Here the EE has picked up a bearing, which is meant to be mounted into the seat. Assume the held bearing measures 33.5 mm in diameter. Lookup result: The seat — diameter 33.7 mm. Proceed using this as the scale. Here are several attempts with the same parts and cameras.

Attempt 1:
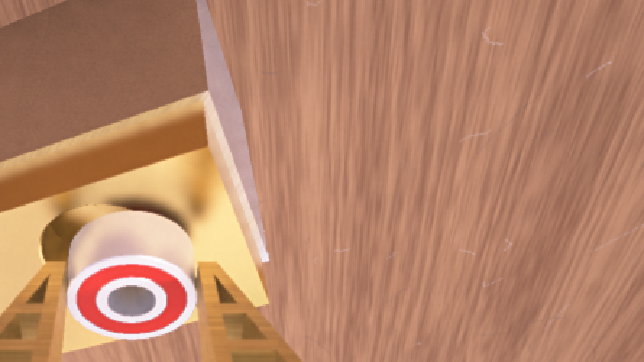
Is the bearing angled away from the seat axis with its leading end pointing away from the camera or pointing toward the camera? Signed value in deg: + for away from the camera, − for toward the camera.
0
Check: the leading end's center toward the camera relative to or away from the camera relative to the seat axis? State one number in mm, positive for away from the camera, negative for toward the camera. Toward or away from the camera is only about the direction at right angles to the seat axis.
-1

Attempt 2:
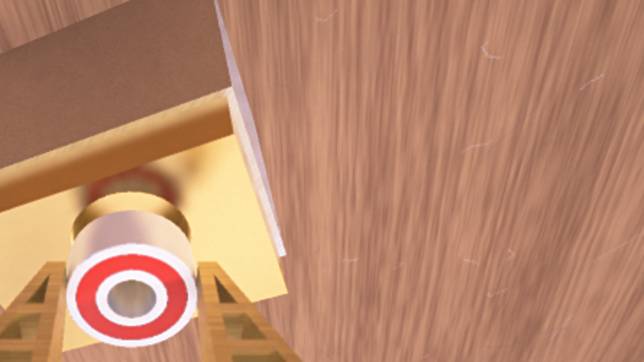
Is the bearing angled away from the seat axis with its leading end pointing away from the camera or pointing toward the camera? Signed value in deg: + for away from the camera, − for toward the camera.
8
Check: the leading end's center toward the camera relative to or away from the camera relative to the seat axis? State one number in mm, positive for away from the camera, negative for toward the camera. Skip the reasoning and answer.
-4

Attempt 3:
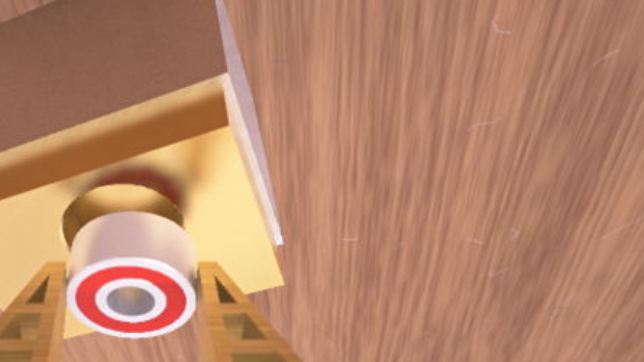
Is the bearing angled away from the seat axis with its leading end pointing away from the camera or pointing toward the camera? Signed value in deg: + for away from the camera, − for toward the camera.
-2
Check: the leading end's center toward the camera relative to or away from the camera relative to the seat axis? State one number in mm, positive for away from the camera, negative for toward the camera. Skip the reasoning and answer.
-1

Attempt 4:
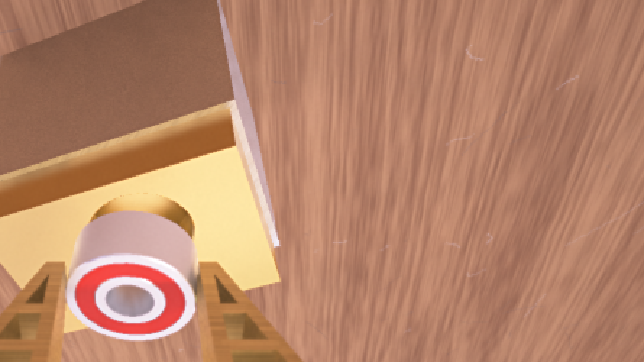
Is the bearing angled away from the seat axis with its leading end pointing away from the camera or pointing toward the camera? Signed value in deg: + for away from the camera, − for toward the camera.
1
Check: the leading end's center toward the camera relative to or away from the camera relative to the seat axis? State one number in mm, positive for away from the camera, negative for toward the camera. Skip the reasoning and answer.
-20

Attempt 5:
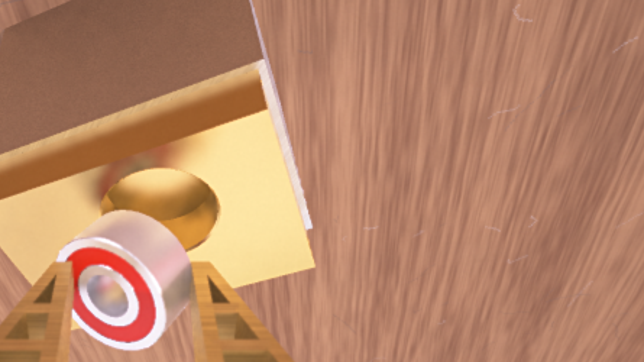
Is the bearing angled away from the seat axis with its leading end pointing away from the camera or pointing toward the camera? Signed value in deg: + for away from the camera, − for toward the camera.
14
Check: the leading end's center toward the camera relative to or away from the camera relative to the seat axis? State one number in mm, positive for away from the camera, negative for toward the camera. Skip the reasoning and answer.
0

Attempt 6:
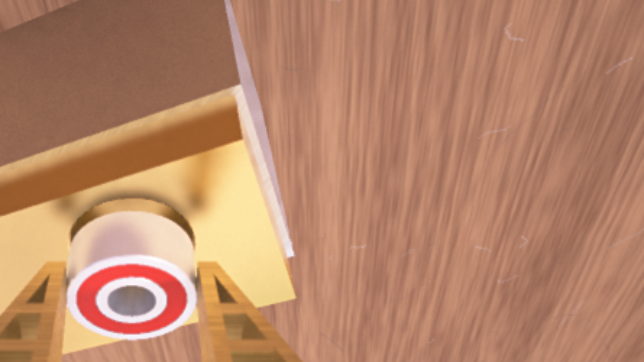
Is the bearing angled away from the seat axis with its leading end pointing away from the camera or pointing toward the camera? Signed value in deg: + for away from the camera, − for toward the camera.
0
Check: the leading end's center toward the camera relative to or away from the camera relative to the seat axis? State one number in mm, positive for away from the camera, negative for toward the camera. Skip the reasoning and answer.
0

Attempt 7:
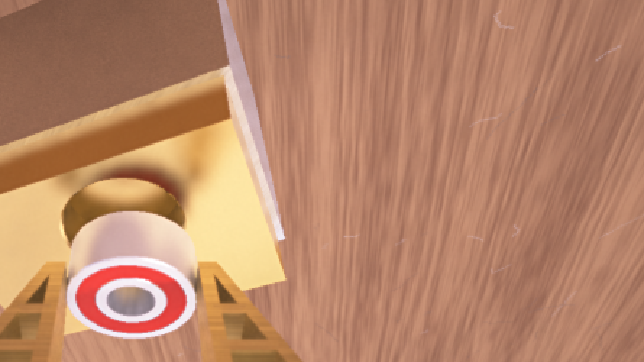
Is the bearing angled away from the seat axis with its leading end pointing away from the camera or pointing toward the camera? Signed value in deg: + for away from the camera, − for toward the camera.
-1
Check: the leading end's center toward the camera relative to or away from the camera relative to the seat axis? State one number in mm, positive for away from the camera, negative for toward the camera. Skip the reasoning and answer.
1

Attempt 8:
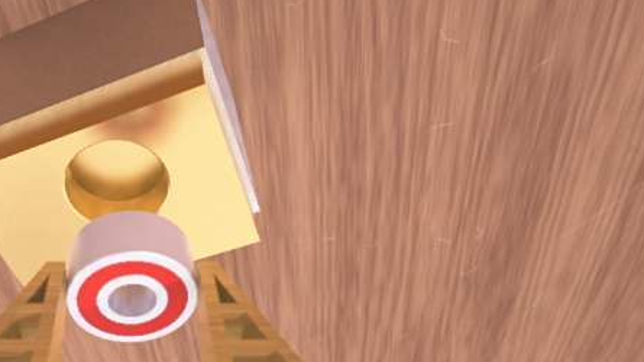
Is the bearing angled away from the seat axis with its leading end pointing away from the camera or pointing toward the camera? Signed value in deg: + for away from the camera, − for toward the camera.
-2
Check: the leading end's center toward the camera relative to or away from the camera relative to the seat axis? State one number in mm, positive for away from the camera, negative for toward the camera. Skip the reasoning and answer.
-6
